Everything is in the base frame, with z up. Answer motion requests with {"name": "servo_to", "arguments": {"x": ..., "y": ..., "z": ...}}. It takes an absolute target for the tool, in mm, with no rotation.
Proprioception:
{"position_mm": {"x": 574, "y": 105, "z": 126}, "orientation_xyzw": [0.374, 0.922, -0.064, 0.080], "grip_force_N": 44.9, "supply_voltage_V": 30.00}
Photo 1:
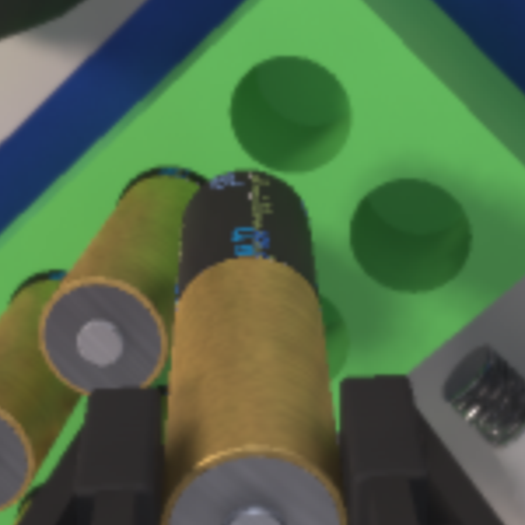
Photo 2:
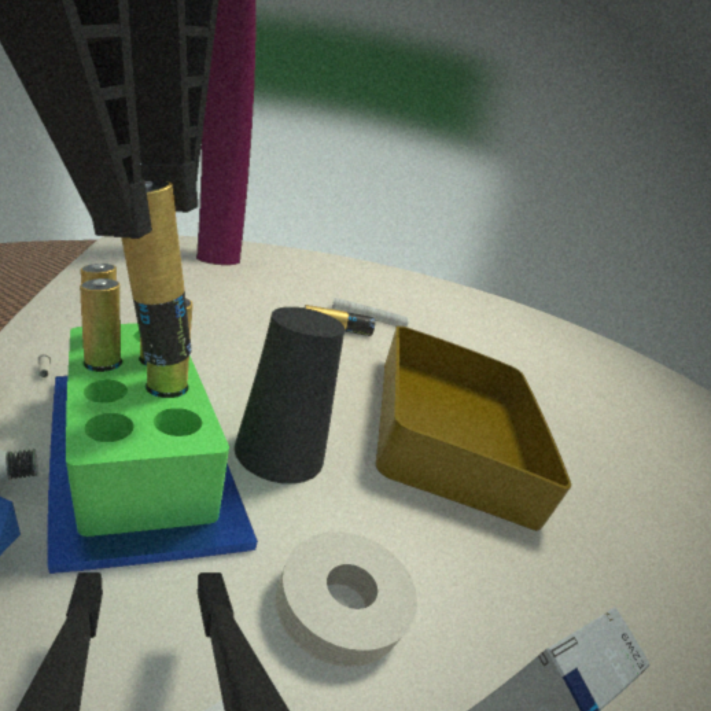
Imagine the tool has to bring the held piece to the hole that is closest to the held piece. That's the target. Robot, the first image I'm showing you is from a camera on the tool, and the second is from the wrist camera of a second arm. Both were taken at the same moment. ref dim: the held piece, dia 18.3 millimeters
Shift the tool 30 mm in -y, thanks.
{"name": "servo_to", "arguments": {"x": 574, "y": 75, "z": 126}}
